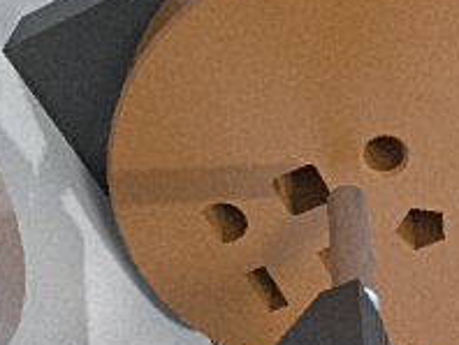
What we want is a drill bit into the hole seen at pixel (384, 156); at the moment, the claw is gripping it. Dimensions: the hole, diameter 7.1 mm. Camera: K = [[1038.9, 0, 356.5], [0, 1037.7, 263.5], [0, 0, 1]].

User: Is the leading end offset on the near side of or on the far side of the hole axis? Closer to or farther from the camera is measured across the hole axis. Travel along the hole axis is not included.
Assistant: far side
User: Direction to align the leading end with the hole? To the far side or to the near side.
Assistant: near side
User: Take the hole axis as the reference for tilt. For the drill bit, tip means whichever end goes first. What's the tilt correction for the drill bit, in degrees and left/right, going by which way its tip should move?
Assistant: 2° right
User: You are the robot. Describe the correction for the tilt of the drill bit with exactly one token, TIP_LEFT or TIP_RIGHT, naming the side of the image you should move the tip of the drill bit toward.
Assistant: TIP_RIGHT
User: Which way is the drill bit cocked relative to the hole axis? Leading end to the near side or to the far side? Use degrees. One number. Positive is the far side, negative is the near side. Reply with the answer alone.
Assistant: -1
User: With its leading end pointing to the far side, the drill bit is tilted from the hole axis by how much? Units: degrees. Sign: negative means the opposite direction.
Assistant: -1
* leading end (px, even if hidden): x=346, y=199
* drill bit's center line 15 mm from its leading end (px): x=351, y=251
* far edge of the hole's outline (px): x=385, y=174
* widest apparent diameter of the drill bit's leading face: 32 px
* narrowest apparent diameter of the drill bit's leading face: 27 px
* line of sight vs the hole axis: 30°
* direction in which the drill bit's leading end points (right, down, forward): [-0.06, -0.59, 0.80]
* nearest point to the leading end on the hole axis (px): x=386, y=177
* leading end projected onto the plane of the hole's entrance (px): x=345, y=177
